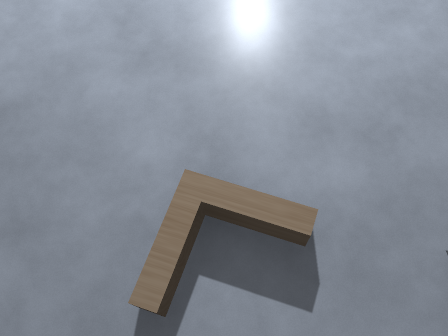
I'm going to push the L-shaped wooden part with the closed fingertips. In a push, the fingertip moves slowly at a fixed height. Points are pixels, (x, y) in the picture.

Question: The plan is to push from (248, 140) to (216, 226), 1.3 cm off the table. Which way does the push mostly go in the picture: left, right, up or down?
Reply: down

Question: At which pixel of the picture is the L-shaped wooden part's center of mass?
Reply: (212, 228)

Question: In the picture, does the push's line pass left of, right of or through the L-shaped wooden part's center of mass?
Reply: Through it

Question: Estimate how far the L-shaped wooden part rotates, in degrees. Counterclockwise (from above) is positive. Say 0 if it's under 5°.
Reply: 0
